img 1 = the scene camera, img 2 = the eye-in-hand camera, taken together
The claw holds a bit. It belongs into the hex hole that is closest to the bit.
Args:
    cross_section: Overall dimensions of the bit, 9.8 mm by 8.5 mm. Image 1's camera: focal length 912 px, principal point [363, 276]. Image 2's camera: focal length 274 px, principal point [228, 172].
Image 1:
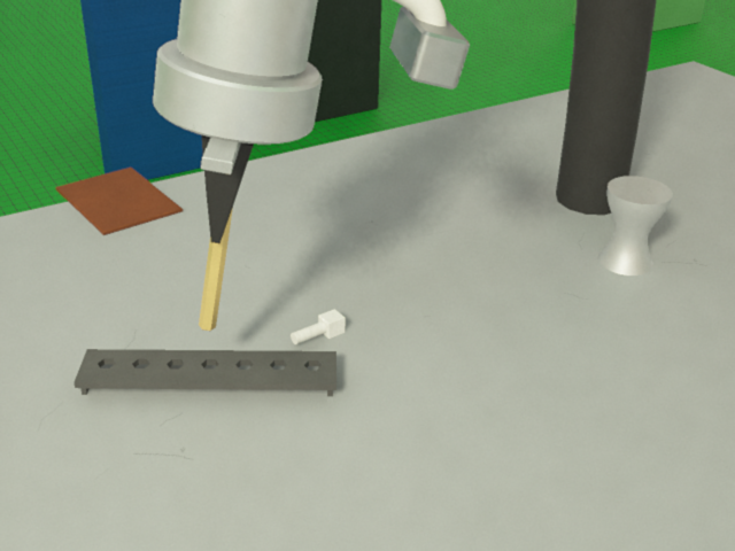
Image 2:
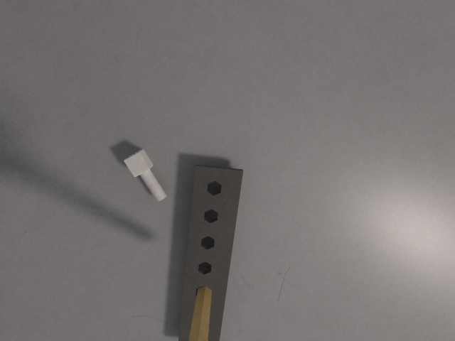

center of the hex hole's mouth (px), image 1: [210, 364]
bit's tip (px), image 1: [207, 327]
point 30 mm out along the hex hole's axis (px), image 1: [206, 321]
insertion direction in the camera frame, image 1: [-0.02, 0.85, 0.53]
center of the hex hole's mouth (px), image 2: [204, 268]
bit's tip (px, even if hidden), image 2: [204, 292]
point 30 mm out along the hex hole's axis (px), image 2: [204, 297]
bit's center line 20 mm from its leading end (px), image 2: [202, 311]
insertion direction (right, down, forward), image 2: [-0.07, -0.24, 0.97]
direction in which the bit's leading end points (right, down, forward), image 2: [-0.02, -0.06, 1.00]
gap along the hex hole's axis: 26.4 mm
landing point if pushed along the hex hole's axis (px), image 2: [204, 268]
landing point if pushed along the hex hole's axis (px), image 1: [210, 364]

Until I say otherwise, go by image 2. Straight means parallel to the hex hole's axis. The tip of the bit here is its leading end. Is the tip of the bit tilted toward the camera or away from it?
away

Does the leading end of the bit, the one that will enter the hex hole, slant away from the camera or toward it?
away

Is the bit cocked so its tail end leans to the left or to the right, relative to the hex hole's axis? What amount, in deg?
3° left
